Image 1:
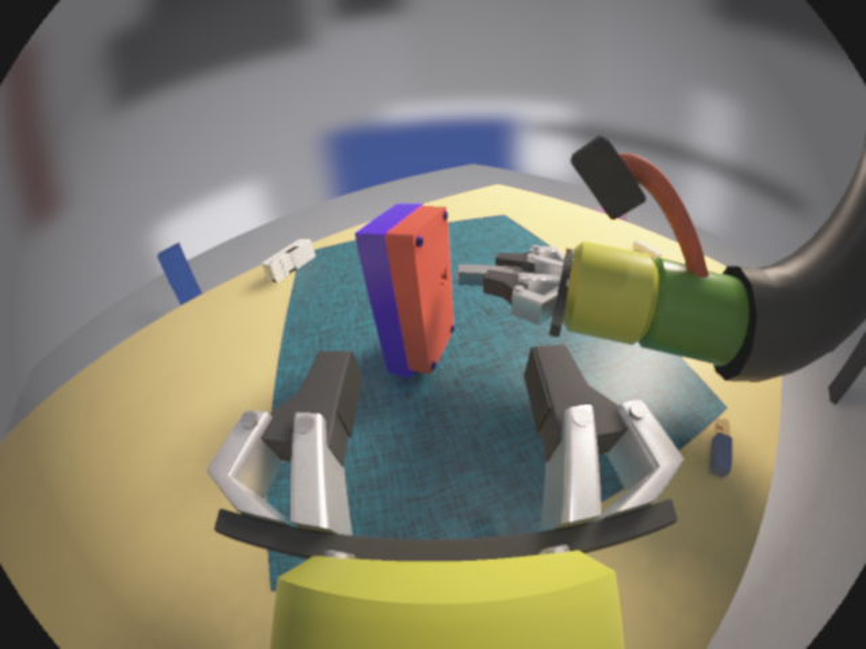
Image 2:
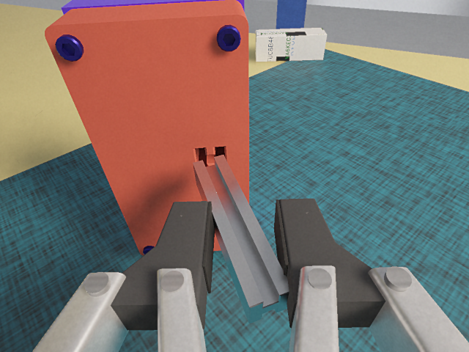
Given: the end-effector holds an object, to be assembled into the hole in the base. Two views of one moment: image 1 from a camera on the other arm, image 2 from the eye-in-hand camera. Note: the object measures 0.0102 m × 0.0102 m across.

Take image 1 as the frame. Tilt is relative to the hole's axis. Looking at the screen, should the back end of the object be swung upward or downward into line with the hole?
downward
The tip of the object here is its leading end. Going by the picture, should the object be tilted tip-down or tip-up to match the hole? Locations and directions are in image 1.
tip-up
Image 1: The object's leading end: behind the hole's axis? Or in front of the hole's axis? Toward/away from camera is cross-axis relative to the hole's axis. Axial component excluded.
in front
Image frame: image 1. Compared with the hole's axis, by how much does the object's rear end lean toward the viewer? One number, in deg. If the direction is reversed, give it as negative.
-15.6
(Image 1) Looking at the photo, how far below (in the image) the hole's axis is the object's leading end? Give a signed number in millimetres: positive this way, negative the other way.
-3.5
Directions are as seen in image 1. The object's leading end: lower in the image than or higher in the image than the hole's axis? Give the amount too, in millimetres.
higher, 3.5 mm
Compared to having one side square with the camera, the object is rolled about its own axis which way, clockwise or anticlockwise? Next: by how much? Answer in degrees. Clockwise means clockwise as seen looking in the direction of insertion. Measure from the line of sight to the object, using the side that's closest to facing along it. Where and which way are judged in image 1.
Can't tell exactly from this view: somewhere between 3.0 deg clockwise and 39.0 deg anticlockwise. A closer look or another angle would help.
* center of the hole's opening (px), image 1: [444, 277]
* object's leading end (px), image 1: [458, 274]
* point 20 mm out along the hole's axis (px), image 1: [472, 281]
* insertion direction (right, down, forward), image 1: [-0.93, -0.17, 0.33]
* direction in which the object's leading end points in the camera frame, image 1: [-1.00, -0.05, 0.08]
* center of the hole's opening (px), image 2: [210, 159]
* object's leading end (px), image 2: [209, 169]
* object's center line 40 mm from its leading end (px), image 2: [257, 278]
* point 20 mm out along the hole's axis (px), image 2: [211, 200]
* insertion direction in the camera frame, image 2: [-0.07, -0.67, 0.74]
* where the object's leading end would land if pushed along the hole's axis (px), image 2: [209, 150]
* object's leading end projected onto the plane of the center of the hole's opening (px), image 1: [443, 272]
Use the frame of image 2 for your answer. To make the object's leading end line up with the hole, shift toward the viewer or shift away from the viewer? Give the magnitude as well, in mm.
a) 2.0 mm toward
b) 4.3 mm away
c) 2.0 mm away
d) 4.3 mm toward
b
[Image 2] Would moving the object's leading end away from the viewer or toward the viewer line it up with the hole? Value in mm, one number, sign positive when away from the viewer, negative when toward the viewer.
+4.3
